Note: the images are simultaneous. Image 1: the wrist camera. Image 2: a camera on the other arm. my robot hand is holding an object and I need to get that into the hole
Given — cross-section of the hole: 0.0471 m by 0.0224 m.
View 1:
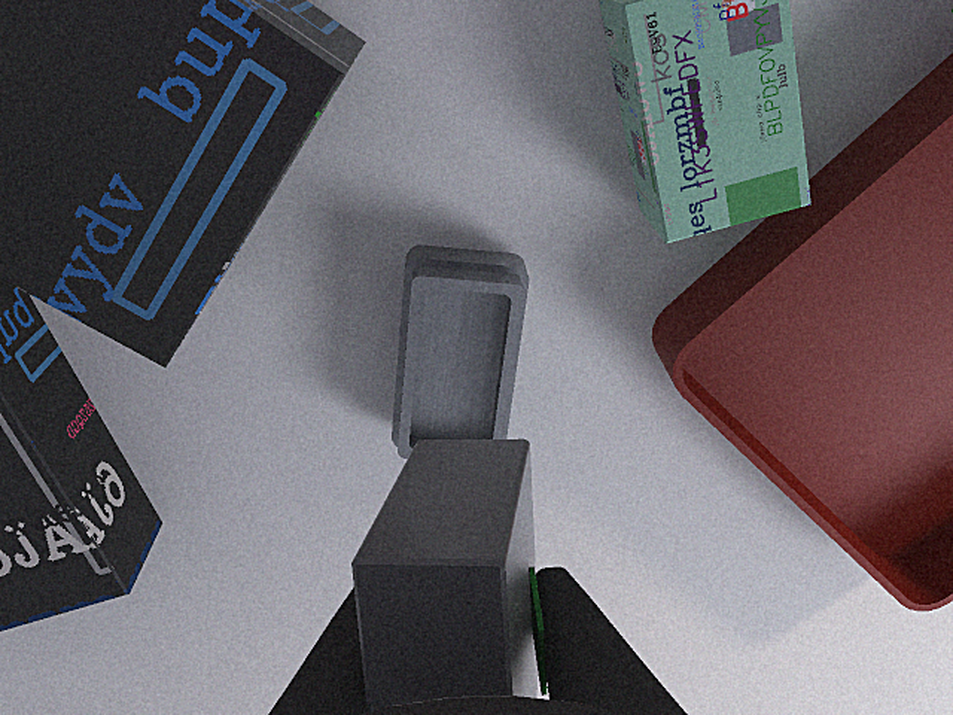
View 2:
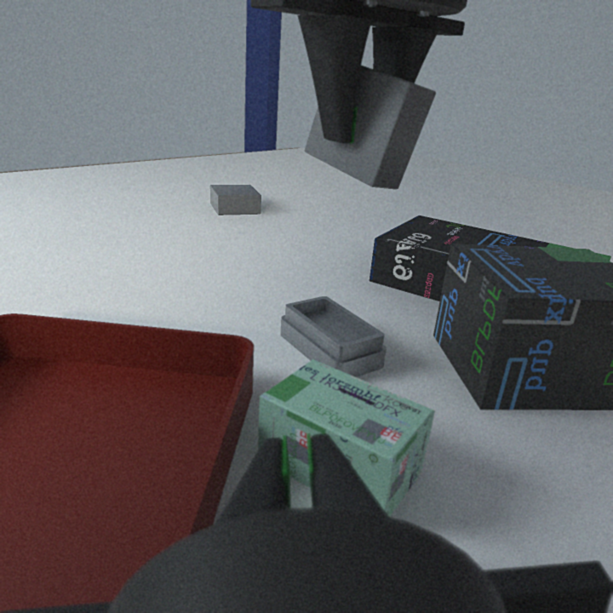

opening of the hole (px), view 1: (458, 375)
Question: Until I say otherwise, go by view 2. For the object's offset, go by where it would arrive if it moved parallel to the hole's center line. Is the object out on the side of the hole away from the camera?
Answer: No
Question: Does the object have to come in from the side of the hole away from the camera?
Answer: No
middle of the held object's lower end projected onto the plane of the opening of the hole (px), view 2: (334, 322)
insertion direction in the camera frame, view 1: [-0.04, -0.43, 0.90]
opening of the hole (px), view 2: (333, 318)
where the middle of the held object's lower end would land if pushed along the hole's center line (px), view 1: (466, 364)
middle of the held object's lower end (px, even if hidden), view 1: (480, 554)
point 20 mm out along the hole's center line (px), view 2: (336, 284)
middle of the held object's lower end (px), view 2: (349, 170)
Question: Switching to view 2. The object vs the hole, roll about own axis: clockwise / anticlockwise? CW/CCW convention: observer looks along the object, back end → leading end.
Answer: anticlockwise
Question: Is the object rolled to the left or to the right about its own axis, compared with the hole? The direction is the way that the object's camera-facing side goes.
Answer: right
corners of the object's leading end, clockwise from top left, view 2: (304, 152), (330, 156), (396, 189), (371, 187)
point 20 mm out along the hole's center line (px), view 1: (460, 412)
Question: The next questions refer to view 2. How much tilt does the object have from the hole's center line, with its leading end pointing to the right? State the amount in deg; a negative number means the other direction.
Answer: -13.8
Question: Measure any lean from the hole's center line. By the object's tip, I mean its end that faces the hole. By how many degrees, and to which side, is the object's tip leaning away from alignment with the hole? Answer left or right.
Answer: 13.8 degrees, left
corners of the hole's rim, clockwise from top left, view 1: (422, 287), (512, 295), (490, 455), (408, 449)
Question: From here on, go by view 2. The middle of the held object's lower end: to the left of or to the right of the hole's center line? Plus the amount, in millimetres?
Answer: right, 0.8 mm
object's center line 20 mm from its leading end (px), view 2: (365, 126)
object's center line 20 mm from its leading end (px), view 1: (463, 617)
